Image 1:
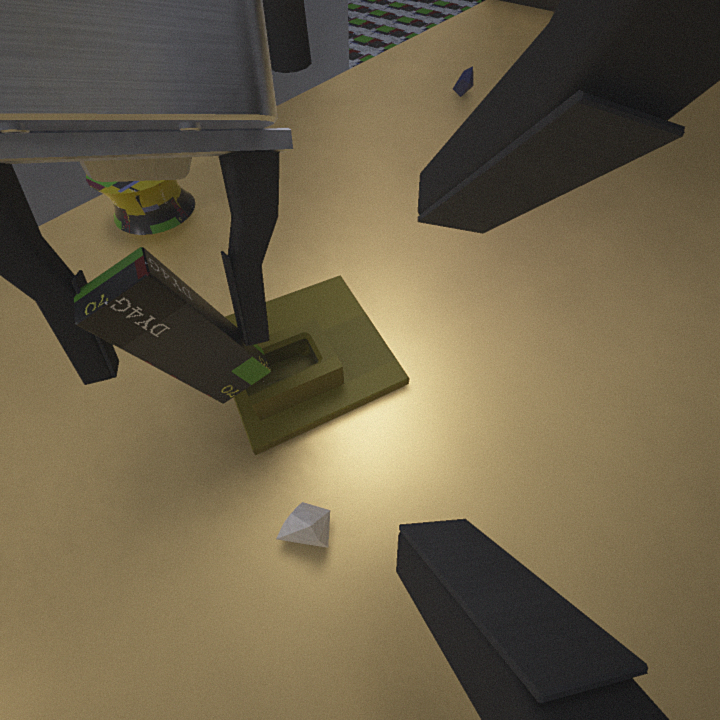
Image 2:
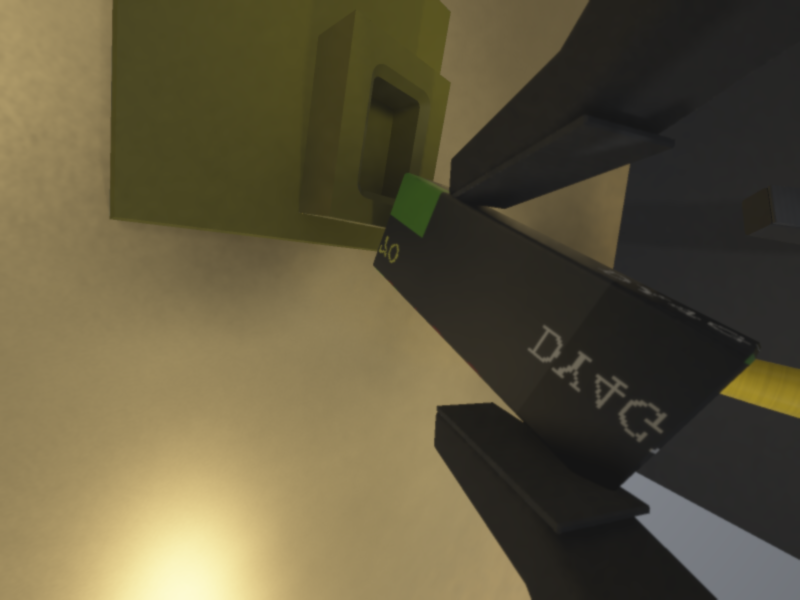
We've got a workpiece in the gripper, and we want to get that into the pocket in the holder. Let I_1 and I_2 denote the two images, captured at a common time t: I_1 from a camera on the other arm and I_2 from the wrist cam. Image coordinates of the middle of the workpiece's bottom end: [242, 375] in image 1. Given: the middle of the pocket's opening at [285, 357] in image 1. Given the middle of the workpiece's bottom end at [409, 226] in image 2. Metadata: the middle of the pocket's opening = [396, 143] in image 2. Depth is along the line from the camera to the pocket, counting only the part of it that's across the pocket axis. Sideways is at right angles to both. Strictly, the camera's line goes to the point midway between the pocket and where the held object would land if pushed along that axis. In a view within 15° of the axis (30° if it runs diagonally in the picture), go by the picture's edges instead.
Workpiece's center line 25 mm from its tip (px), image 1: [202, 347]
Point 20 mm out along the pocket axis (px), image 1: [277, 330]
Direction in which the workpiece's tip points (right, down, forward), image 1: [0.32, 0.45, 0.83]
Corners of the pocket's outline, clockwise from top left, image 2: [380, 71], [426, 101], [409, 202], [363, 188]
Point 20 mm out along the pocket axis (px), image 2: [460, 133]
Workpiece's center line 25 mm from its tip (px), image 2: [475, 274]
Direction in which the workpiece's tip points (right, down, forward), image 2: [-0.53, -0.53, 0.66]
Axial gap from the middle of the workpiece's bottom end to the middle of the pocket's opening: 5 mm
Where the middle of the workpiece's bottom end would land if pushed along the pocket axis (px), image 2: [395, 224]
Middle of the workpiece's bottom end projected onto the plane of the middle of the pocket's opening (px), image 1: [246, 382]

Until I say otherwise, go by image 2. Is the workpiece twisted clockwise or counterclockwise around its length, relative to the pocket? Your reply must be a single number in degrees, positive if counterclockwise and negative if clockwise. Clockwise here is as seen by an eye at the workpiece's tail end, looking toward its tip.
1

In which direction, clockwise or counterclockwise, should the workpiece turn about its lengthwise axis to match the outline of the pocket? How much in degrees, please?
1 deg clockwise

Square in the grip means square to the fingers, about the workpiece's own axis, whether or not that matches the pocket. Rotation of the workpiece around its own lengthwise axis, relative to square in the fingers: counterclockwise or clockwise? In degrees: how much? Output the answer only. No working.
1 deg counterclockwise

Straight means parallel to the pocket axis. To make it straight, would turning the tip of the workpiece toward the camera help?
Yes

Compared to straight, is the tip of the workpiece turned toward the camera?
No
